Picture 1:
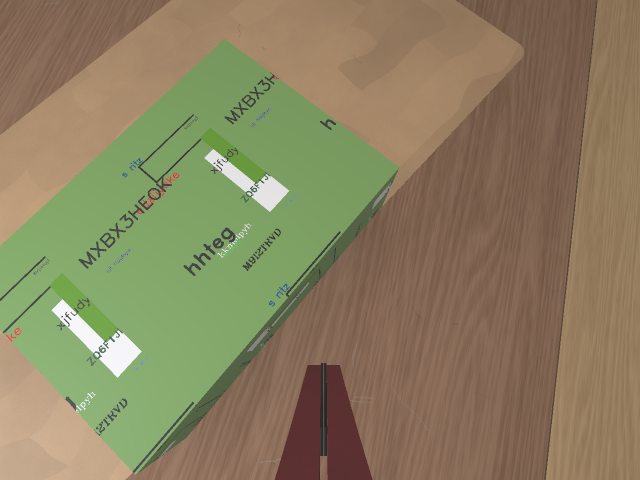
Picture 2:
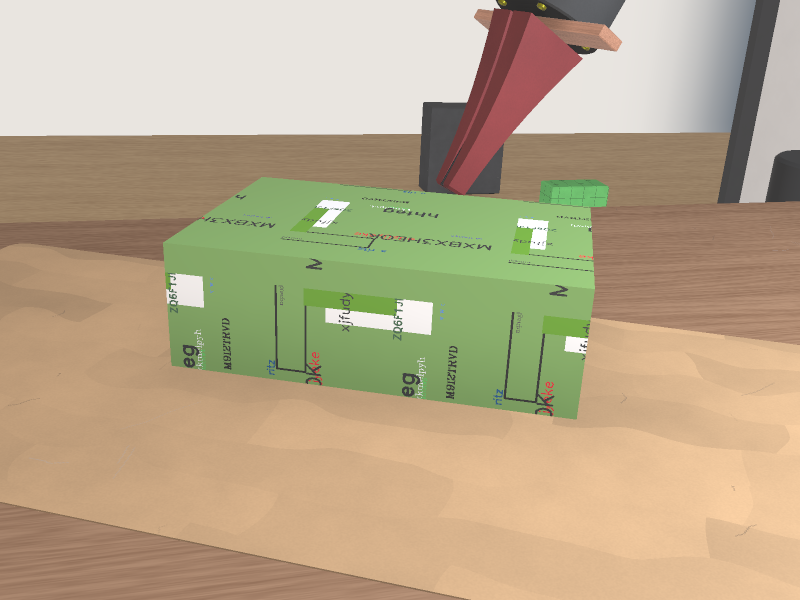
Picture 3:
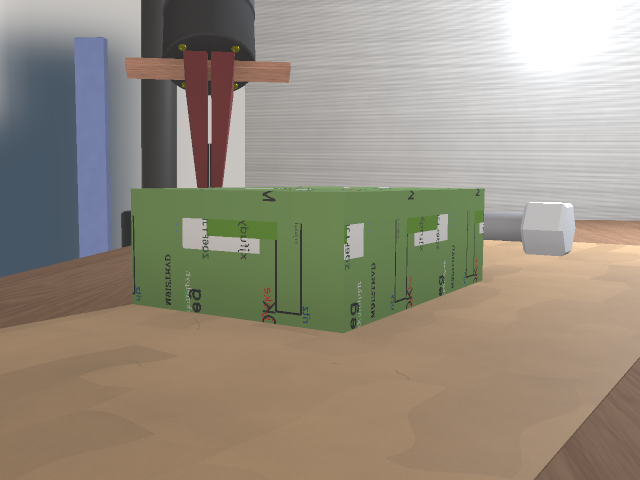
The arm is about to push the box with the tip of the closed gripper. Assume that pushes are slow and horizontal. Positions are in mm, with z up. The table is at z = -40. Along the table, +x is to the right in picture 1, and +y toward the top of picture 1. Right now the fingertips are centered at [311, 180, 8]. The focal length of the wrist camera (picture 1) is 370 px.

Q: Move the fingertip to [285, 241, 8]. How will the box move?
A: It slides, and turns counterclockwise by about 15° (seen from above).
